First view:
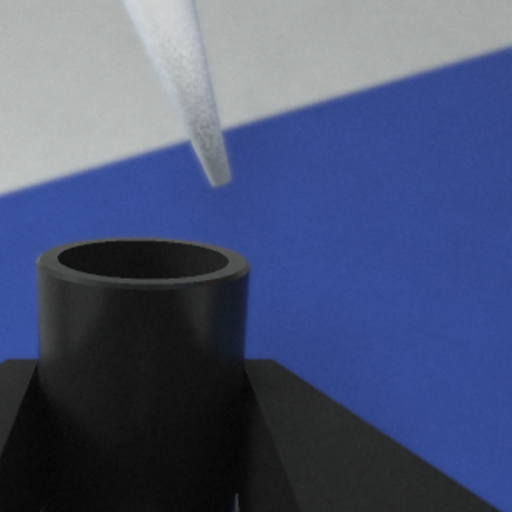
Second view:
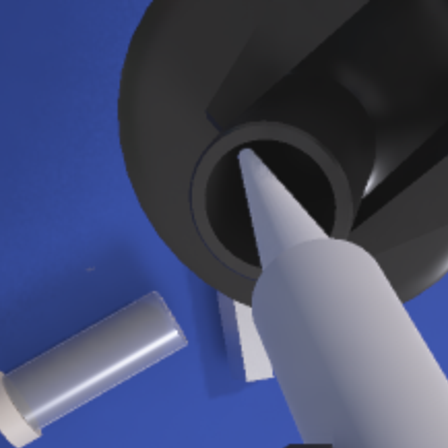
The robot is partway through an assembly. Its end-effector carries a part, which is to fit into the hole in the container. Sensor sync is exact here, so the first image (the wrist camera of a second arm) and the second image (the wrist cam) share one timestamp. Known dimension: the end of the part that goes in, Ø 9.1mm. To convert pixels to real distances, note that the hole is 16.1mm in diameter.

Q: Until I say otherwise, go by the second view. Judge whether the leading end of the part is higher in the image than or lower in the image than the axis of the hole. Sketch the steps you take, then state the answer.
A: Tip at (246, 156), hole at (270, 206)
Gap along the axis ≈ 7.8 mm
Pushed straight in, it lands at (258, 141)
Its miss has a component of 65.3 px up in the image
Scale that way ≈ 8.37 px/mm
Offset = 65.3 / 8.37 = 7.8 mm
Answer: Higher
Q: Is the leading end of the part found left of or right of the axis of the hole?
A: Left
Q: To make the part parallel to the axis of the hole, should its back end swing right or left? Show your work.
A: Tip at (246, 156)
50 mm back along its center line: (368, 397)
If it were straight, that would be at (132, 305)
The difference has a component of 217.0 px right
At about 12.25 px/mm, that's 217.0 / 12.25 = 17.7 mm
Its back end leans asin(17.7 / 50) = 21° that way, so its tip points left
Answer: Left
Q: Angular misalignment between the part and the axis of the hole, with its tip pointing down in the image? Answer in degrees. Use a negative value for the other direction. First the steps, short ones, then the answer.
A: Tip at (246, 156)
50 mm back along its center line: (368, 397)
If it were straight, that would be at (132, 305)
The difference has a component of 110.2 px down in the image
At about 11.57 px/mm, that's 110.2 / 11.57 = 9.5 mm
Its back end leans asin(9.5 / 50) = 11° that way, so its tip points up in the image
Answer: -11
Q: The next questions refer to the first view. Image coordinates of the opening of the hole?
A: (143, 258)
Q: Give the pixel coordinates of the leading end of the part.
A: (221, 181)
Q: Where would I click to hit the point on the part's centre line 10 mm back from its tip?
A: (183, 69)
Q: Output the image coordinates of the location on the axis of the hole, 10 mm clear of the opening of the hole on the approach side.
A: (145, 148)
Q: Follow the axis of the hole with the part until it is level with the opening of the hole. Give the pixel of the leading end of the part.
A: (217, 270)
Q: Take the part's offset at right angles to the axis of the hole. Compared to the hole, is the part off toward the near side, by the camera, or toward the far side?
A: Toward the near side, 3.9 mm.
